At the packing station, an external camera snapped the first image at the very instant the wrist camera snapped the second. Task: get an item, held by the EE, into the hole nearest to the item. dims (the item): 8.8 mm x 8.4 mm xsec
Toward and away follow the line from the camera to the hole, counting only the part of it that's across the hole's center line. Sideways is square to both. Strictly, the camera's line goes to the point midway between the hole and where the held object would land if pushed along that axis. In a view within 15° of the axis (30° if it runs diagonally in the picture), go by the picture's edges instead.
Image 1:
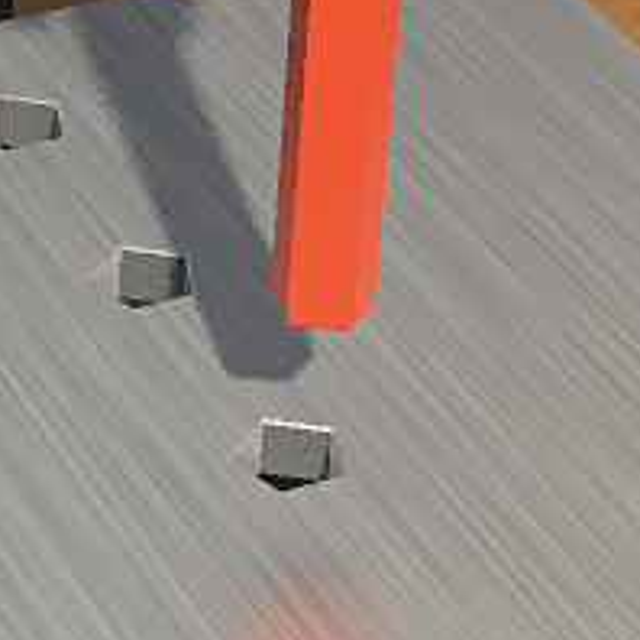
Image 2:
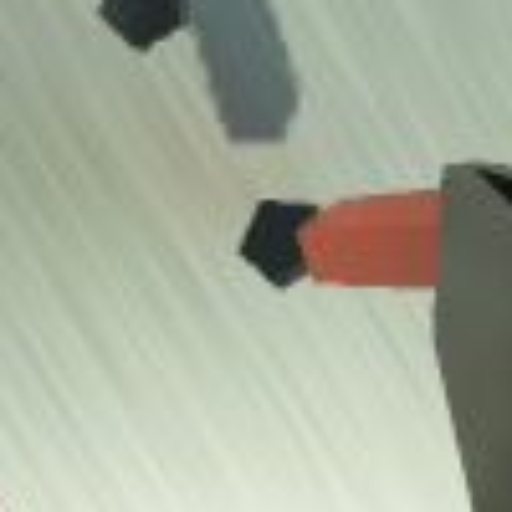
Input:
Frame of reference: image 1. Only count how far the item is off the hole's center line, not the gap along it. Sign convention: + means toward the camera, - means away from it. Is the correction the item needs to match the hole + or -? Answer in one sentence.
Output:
The correction is +.
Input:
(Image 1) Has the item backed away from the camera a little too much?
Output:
Yes
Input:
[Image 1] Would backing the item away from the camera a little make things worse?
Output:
Yes
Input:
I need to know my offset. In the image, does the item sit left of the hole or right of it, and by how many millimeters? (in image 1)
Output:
Right of it, 1.8 mm
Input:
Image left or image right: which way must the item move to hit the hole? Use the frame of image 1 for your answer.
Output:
Image left
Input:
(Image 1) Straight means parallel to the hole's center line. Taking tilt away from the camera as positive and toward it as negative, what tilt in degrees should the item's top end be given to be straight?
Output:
-7°
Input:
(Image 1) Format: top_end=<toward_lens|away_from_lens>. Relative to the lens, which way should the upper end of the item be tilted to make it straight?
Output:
top_end=toward_lens
